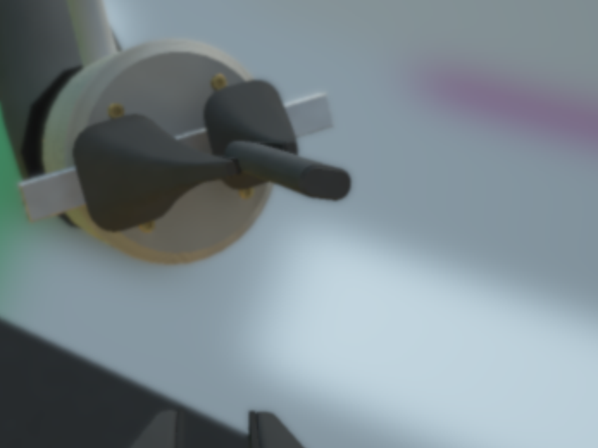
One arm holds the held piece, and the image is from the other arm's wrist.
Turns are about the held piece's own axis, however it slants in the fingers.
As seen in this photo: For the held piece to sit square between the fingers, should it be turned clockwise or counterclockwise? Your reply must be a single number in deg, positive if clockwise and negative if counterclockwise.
-24
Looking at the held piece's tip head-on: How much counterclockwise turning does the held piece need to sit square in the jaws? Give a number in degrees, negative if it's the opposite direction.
24
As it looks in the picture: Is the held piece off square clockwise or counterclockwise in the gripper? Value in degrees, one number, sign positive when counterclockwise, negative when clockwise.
-24
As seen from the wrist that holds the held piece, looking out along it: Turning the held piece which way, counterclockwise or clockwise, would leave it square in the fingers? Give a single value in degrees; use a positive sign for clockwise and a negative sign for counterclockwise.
24
